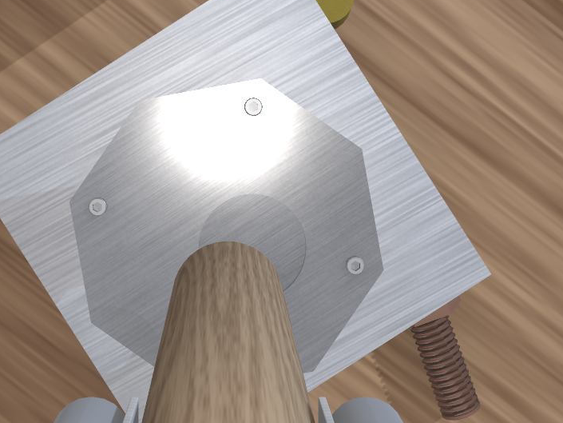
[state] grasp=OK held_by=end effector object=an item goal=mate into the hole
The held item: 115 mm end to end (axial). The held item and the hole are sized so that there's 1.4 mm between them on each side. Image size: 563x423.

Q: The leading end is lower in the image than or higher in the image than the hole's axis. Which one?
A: Lower

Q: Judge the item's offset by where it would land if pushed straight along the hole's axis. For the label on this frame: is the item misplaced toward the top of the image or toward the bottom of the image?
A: Bottom

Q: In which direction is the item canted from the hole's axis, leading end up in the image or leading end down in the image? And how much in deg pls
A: Up, 3.5°

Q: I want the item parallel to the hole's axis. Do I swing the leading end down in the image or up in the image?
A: Down

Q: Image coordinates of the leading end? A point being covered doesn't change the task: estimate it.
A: (227, 293)

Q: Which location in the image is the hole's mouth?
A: (252, 247)

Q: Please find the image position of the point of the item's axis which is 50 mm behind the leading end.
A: (227, 361)

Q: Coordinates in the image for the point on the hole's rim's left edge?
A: (198, 247)

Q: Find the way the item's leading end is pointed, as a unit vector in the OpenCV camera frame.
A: [0.00, -0.06, 1.00]

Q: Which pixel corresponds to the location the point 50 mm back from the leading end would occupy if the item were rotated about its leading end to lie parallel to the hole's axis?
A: (227, 344)

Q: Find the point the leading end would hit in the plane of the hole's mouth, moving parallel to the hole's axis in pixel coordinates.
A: (227, 274)

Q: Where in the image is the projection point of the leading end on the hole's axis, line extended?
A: (255, 263)
